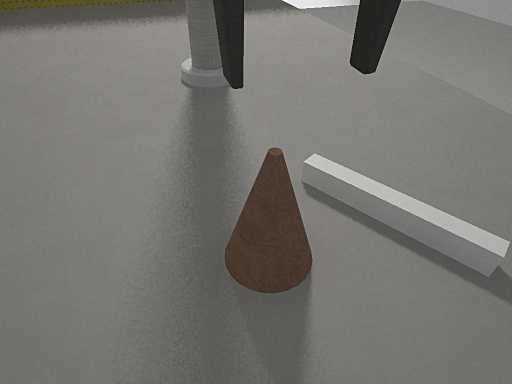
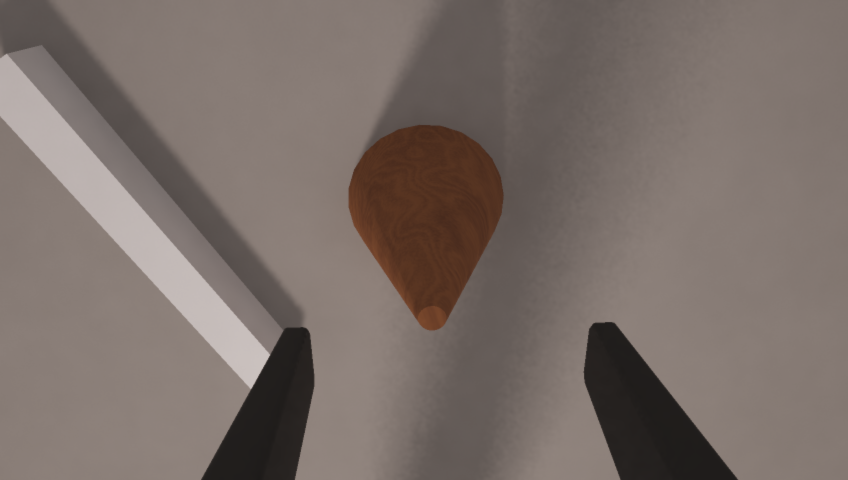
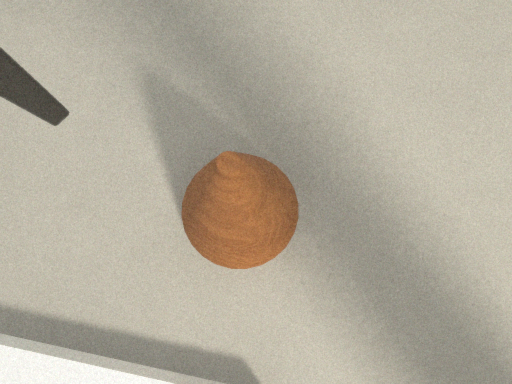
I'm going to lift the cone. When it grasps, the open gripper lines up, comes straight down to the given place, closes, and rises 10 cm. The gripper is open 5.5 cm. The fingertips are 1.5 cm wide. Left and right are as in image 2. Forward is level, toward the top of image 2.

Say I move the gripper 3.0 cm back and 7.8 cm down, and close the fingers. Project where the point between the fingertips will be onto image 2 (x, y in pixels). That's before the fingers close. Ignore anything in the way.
[436, 289]

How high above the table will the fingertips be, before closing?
7.5 cm

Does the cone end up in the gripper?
Yes.

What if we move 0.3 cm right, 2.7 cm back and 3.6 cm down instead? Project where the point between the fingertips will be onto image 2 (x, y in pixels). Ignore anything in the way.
[449, 356]

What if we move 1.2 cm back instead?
[448, 401]

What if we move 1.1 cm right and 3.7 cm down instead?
[483, 266]
